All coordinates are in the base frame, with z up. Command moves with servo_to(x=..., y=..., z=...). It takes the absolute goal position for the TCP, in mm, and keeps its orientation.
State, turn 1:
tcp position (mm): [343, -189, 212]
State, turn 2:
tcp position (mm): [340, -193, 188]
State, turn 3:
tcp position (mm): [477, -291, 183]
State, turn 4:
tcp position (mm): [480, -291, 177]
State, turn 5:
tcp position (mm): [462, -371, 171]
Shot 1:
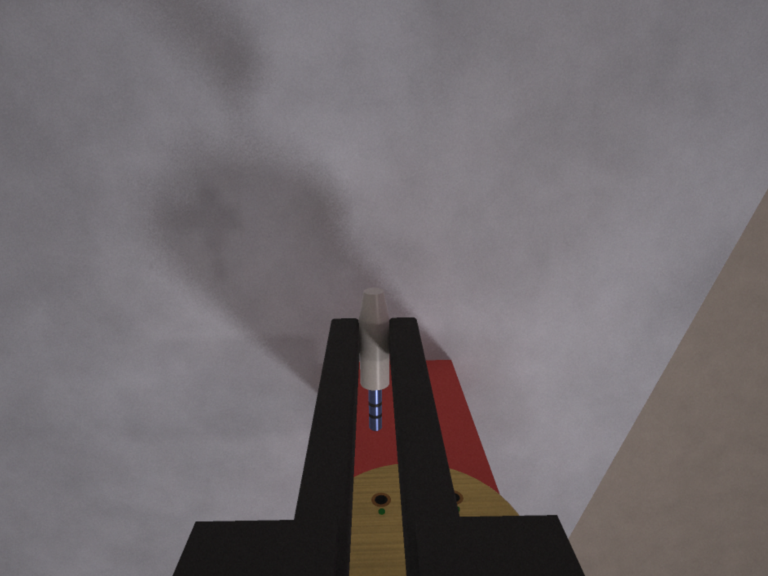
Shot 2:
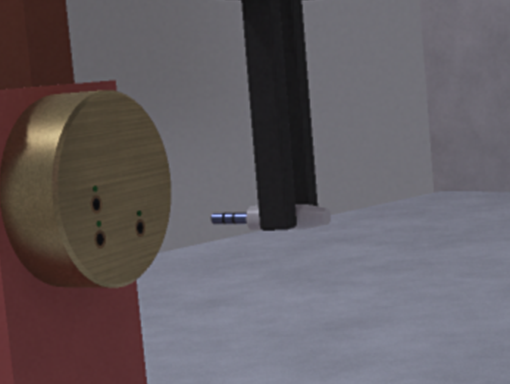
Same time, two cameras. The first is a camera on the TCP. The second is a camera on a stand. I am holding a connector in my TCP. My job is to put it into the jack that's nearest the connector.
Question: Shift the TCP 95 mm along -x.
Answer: servo_to(x=367, y=-371, z=171)

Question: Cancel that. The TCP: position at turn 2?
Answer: [340, -193, 188]
